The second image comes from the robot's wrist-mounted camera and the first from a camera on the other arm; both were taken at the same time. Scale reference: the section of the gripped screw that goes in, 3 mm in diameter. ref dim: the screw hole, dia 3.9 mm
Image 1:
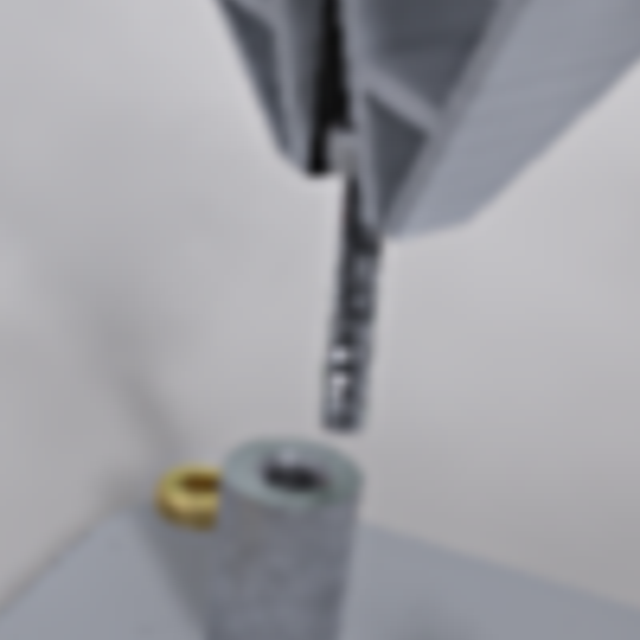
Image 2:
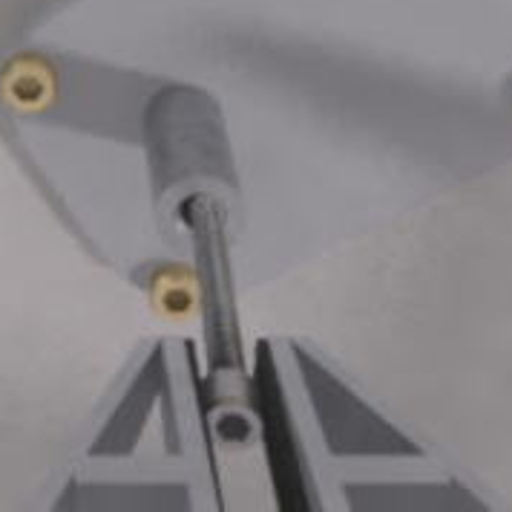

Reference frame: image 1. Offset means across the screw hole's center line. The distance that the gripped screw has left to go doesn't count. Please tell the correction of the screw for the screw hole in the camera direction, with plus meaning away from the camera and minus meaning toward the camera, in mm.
-2.0 mm
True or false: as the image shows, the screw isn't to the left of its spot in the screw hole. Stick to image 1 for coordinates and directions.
True
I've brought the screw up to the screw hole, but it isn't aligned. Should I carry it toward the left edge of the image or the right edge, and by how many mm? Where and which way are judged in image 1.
The left edge, 2.7 mm
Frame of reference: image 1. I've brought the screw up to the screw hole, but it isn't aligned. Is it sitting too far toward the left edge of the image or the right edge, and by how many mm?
The right edge, 2.7 mm
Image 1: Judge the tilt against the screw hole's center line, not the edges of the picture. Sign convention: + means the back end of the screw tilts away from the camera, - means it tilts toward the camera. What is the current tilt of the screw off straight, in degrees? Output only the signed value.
+2.5
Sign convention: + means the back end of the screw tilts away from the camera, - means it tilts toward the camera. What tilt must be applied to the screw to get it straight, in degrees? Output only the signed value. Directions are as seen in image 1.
-2.5
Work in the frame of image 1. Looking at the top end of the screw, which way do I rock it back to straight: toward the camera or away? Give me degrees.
Toward the camera, 2.5°
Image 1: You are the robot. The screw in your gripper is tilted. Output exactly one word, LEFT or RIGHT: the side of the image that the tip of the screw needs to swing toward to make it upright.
LEFT
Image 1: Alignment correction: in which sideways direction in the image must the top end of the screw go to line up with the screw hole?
Right
